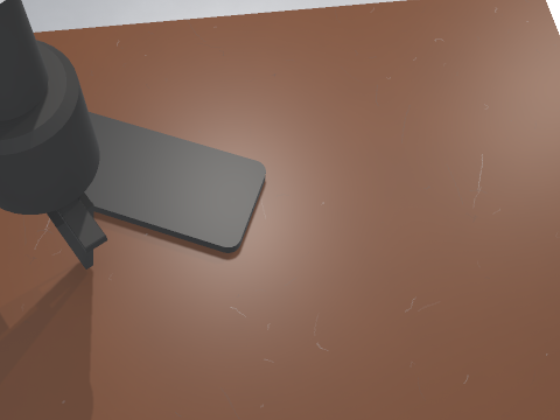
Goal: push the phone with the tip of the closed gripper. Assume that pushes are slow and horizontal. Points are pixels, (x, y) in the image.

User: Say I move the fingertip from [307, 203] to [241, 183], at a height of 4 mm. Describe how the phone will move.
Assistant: It slides along with almost no turn.
